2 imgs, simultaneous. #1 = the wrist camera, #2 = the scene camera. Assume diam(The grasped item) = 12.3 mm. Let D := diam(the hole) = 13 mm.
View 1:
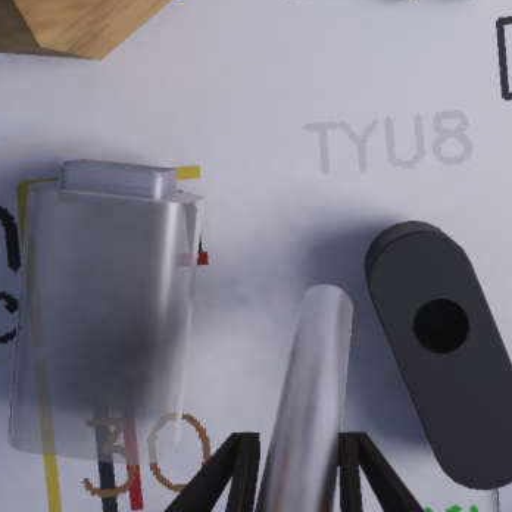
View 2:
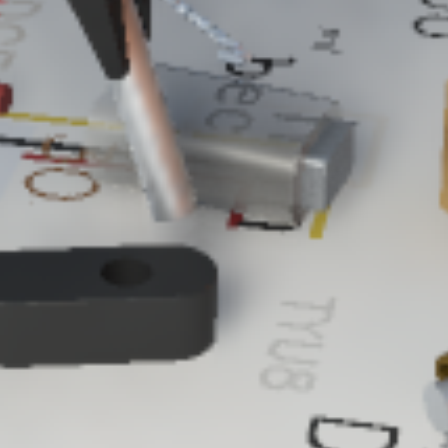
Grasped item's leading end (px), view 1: [326, 307]
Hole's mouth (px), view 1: [441, 326]
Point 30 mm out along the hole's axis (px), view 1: [466, 368]
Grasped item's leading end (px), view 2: [175, 211]
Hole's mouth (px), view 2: [126, 272]
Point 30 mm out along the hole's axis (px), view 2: [126, 171]
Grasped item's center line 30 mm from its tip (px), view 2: [142, 107]
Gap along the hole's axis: 3 mm
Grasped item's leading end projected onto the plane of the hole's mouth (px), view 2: [175, 221]
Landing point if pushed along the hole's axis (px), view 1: [326, 304]
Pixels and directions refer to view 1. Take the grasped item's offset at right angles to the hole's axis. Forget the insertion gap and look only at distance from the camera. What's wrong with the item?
Too close to the camera.
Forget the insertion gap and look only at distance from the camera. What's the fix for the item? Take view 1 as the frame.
Move it away from the camera.
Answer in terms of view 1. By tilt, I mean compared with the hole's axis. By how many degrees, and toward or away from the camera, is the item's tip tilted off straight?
17 degrees, toward the camera.
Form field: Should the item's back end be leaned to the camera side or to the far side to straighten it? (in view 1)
The back end should be leaned 17° to the camera side.
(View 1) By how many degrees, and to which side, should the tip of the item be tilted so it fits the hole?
11° to the left
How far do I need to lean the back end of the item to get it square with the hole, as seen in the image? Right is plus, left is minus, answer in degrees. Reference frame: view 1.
11°
